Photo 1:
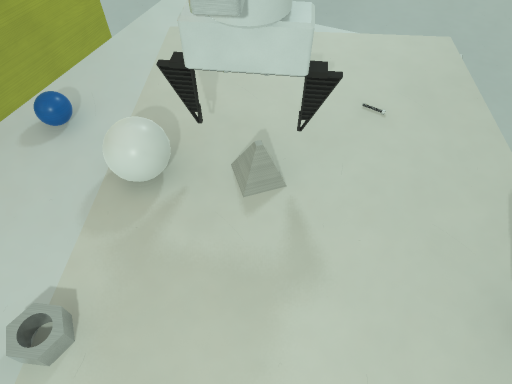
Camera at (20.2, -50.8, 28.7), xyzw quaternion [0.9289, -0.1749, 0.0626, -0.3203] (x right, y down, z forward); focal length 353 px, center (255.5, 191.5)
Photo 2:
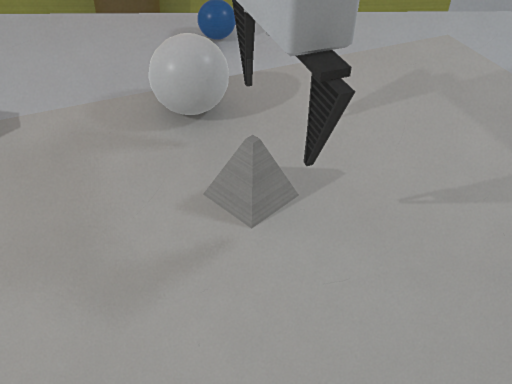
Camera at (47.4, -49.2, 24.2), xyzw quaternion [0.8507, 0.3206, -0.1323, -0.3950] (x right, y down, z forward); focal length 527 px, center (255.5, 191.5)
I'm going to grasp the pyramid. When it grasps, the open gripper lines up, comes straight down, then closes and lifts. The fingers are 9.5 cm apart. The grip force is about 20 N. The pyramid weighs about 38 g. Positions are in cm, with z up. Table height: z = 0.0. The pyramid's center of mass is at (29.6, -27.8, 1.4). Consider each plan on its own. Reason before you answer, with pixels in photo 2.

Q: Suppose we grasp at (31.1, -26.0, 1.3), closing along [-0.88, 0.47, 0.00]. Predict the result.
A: Open fingertips: (259, 140) and (316, 223)
Their height above the table: 1.3 cm
Way in: clear.
The fingers overlap it by 0.6 cm from their tips.
They meet a corner or a slope.
That's too steep for friction to hold.
Answer: It slips out as the fingers close.

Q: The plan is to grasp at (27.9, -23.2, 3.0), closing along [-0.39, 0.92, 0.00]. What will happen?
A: Open fingertips: (256, 159) and (293, 91)
Their height above the table: 3.0 cm
Way in: a finger hits the pyramid at (254, 138).
Answer: A finger hits the pyramid on the way in.
